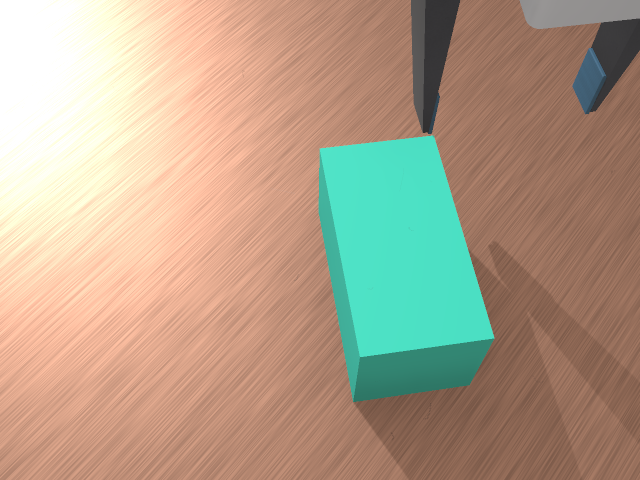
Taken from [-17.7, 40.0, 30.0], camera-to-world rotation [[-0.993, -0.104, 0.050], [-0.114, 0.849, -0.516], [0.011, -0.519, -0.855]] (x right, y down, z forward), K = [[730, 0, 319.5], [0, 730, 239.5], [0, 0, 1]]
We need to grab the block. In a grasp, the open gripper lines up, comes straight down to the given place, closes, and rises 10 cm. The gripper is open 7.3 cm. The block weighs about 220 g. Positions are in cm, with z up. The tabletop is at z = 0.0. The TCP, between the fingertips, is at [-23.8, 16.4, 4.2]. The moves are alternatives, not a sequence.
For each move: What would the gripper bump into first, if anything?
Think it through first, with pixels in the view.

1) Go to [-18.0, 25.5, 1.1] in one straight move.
Path of the gripper's tip: [503, 109] to [358, 300]
Height above the table: 4.2 cm to 1.1 cm
After 1.0 cm, a finger hits the block at [408, 138].
Answer: The block

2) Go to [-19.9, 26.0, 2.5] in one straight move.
Path of the gripper's tip: [503, 109] to [403, 302]
Height above the table: 4.2 cm to 2.5 cm
After 0.9 cm, a finger hits the block at [414, 138].
Answer: The block

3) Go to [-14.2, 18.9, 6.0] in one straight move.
Path of the gripper's tip: [503, 109] to [290, 104]
Height above the table: 4.2 cm to 6.0 cm
Nothing is in the way.
Answer: Nothing
